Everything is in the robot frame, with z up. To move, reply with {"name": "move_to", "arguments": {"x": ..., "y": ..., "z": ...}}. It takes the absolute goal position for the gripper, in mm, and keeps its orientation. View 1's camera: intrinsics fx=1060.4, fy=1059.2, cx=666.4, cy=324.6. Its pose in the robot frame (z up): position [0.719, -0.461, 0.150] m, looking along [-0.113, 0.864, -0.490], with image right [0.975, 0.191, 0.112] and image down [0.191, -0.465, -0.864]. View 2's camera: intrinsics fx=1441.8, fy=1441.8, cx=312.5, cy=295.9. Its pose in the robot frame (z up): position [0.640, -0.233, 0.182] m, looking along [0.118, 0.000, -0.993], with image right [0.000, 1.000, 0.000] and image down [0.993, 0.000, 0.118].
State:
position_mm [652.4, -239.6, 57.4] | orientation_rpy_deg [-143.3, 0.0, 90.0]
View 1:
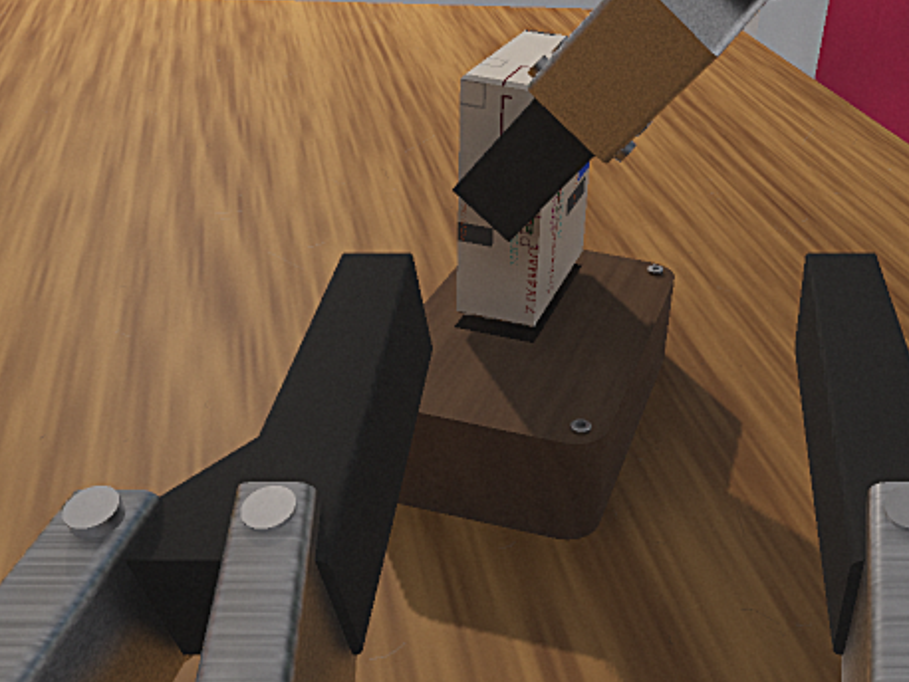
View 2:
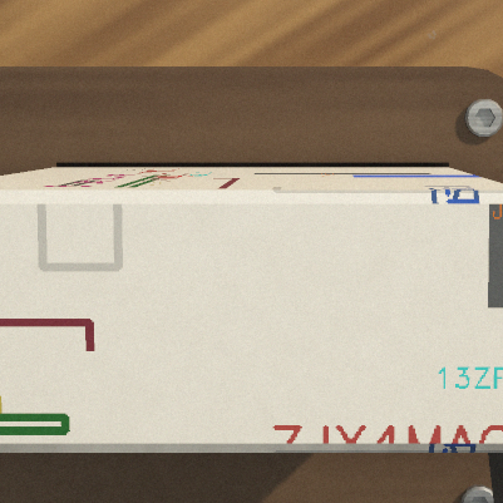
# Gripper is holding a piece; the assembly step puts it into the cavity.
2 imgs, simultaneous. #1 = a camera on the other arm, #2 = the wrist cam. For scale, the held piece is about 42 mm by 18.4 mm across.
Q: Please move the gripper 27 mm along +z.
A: {"name": "move_to", "arguments": {"x": 652.4, "y": -239.6, "z": 84.4}}
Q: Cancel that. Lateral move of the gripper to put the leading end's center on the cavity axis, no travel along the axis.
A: {"name": "move_to", "arguments": {"x": 652.3, "y": -239.6, "z": 57.4}}
